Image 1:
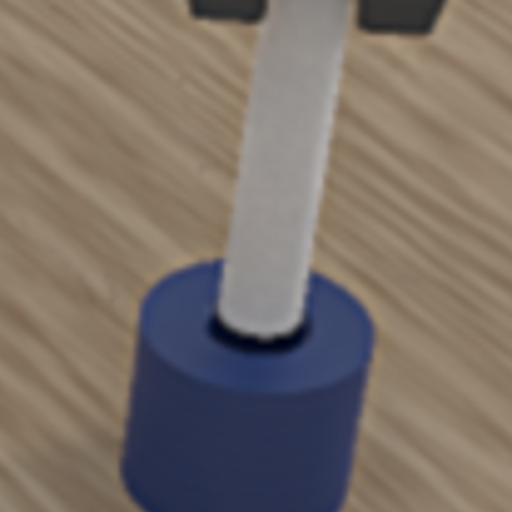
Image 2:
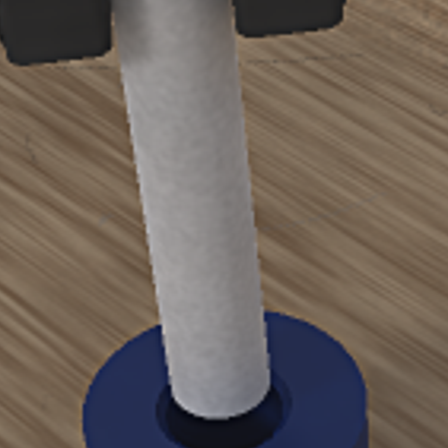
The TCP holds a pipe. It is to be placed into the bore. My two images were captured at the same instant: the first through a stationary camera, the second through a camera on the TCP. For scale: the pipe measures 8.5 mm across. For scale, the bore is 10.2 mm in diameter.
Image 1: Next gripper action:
Shift the pipe 1 mm farther from the camera. Then guide it straight in.

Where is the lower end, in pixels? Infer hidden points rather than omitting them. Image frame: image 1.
(259, 311)

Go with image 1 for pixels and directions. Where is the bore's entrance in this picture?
(257, 323)

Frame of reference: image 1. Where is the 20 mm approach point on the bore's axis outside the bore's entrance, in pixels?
(282, 159)

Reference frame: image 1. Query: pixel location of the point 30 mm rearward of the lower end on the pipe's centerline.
(298, 57)

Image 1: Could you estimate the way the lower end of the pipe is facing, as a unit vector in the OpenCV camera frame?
[0.00, 0.75, 0.66]

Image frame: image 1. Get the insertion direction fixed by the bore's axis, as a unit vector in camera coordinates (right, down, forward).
[0.00, 0.75, 0.67]

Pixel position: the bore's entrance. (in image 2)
(223, 405)

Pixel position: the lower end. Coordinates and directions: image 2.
(220, 382)

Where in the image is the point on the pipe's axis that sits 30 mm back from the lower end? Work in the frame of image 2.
(183, 99)

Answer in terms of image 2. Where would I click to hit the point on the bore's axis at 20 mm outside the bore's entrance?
(200, 229)

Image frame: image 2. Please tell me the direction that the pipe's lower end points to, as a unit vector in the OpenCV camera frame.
[0.10, 0.65, 0.75]

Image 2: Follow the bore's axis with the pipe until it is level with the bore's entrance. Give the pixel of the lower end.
(222, 399)

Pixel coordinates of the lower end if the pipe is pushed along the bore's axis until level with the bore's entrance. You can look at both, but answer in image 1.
(257, 328)
